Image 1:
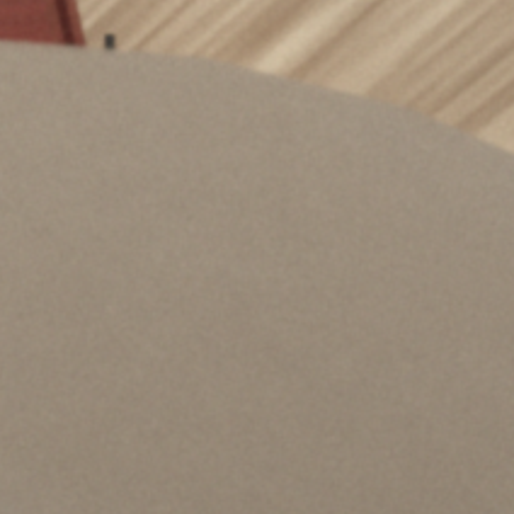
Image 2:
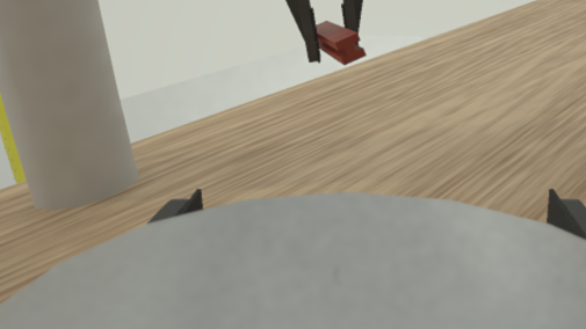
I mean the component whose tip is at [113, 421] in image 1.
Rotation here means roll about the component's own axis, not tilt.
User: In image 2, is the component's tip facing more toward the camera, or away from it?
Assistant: toward
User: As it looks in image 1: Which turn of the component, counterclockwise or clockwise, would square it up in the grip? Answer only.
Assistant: counterclockwise
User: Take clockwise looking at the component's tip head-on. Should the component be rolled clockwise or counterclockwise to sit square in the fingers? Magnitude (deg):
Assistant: 14° clockwise
